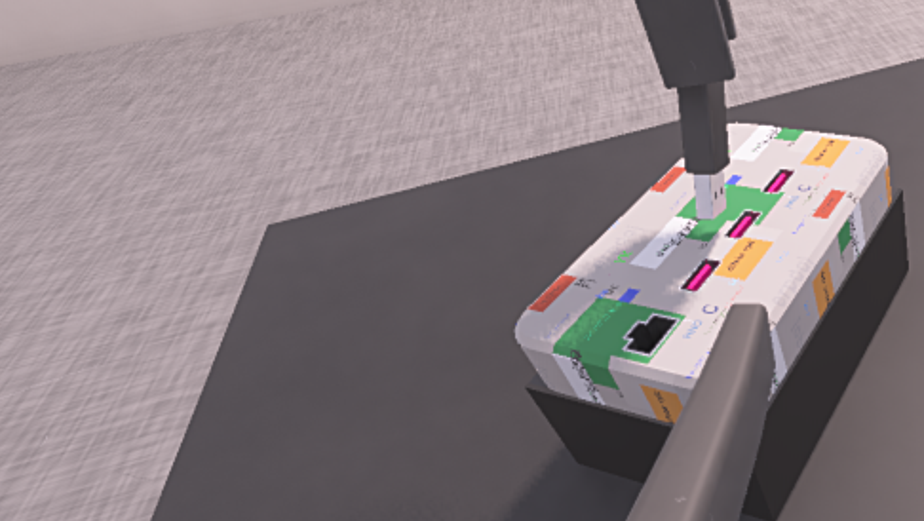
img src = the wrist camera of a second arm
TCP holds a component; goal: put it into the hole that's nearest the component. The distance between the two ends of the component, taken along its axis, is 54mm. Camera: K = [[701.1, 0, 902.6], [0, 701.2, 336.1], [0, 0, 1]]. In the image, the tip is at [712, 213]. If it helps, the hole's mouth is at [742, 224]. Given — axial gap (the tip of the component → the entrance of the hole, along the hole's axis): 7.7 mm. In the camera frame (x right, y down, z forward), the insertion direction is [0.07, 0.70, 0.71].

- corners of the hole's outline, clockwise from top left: [745, 210], [761, 213], [739, 239], [723, 236]
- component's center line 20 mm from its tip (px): [705, 137]
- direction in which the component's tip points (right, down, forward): [-0.03, 0.90, 0.43]
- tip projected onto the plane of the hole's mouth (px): [719, 236]
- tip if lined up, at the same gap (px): [736, 201]
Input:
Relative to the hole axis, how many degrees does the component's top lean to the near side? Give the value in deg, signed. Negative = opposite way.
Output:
-17
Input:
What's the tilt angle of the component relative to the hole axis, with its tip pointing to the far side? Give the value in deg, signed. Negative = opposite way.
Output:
-17
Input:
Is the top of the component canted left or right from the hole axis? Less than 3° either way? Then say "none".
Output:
right
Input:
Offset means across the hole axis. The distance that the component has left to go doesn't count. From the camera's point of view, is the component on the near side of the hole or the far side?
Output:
The near side.
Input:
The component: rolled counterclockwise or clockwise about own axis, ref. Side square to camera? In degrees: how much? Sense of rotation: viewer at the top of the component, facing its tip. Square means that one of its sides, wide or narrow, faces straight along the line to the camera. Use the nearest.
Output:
18° clockwise
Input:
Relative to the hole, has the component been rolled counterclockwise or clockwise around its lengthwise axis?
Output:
counterclockwise
